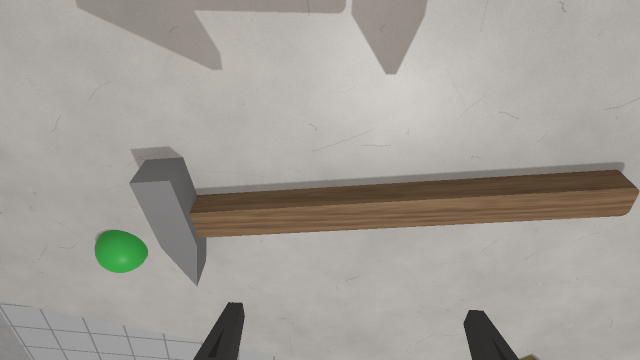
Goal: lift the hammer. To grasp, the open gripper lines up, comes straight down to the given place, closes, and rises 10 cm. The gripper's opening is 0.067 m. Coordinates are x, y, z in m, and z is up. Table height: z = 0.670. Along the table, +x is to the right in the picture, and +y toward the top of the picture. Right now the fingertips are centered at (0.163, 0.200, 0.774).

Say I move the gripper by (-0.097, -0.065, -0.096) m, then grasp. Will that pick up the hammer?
Yes.

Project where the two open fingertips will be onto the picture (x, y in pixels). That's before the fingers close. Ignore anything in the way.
(129, 232) and (237, 236)
